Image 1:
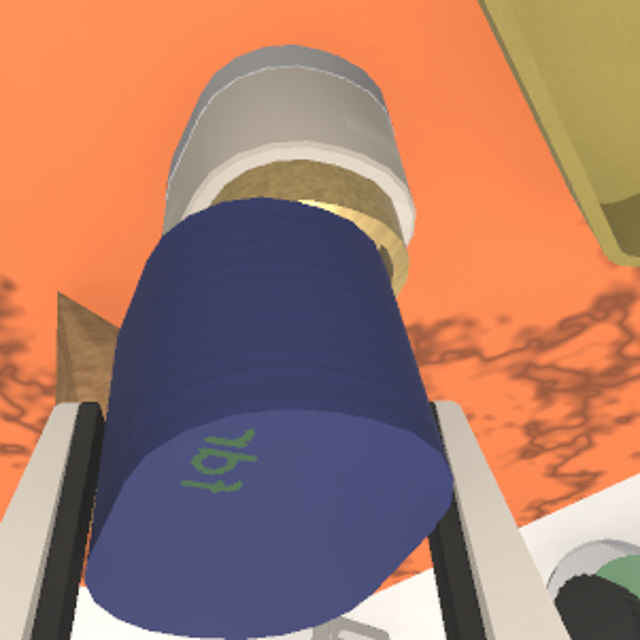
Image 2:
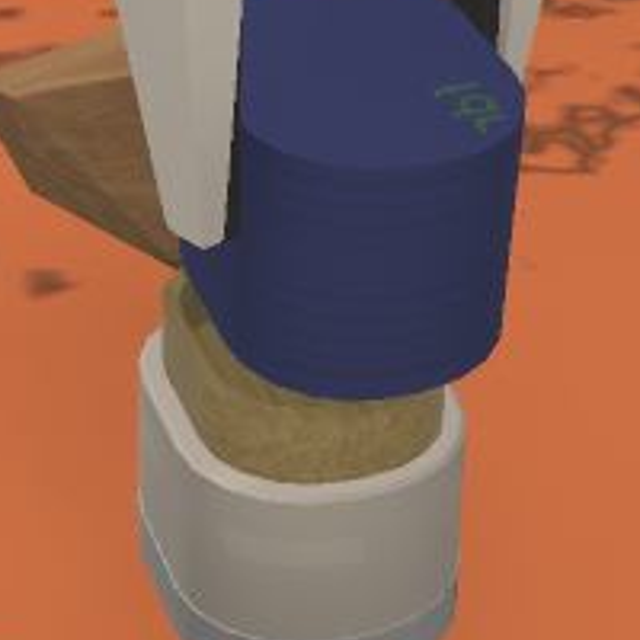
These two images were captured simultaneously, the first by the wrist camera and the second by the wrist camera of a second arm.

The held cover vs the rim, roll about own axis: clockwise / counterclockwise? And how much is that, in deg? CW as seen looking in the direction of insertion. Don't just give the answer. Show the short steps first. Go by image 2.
Across its leading end, its midline runs from (204, 309) to (466, 259)
Matched to the rim, that would run from (202, 306) to (468, 261)
So it's rolled about 2° counterclockwise
Answer: 2° counterclockwise

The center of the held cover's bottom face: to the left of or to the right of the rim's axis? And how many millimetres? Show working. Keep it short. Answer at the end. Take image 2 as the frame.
Leading end at (338, 283), rim at (302, 323)
Gap along the axis ≈ 3.2 mm
Pushed straight on, it lands at (337, 308)
Its miss has a component of 35.3 px right
Scale that way ≈ 8.88 px/mm
Offset = 35.3 / 8.88 = 4.0 mm
Answer: 4.0 mm right

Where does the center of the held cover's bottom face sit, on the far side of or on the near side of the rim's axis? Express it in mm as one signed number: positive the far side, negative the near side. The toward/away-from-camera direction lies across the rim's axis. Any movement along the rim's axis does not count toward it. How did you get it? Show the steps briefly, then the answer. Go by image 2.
Image 2: leading end at (338, 283), rim at (302, 323)
Image 1: leading end at (246, 323), rim at (284, 304)
Let g be the gap along the axis, d the offset away from image 2's camera, and s the offset to the right in image 2
s ≈ 4.0 mm
In image 2 it looks 4.6 mm out along the axis: 0.86 g + 0.52 d = 4.6
In image 1 it looks -5.3 mm across the axis (right is positive): -0.73 d - 0.68 s = -5.3
Solving: g = 3.2 mm, d = 3.5 mm
Answer: 3.5

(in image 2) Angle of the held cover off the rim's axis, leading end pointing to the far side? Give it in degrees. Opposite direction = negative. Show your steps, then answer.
Leading end at (338, 283)
20 mm back along its center line: (348, 133)
If it were straight, that would be at (344, 124)
The difference has a component of 7.5 px to the near side
At about 4.01 px/mm, that's 7.5 / 4.01 = 1.9 mm
Its back end leans asin(1.9 / 20) = 5° that way, so its leading end points to the far side
Answer: 5

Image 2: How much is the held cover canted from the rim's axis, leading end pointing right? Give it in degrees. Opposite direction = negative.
-1

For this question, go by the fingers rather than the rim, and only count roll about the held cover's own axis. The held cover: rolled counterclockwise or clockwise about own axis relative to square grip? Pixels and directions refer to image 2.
Clockwise
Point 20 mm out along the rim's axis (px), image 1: (293, 441)
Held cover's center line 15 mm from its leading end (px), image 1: (253, 420)
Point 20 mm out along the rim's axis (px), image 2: (306, 164)
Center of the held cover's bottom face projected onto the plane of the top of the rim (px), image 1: (246, 304)
